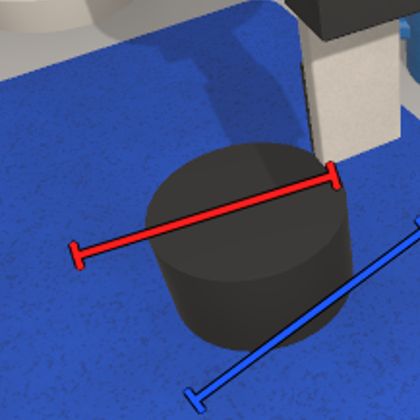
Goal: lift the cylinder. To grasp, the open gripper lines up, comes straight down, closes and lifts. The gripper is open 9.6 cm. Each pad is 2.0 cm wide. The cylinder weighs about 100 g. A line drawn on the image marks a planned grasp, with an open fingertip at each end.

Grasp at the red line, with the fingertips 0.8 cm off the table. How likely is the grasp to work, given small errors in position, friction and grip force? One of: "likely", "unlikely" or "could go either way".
unlikely
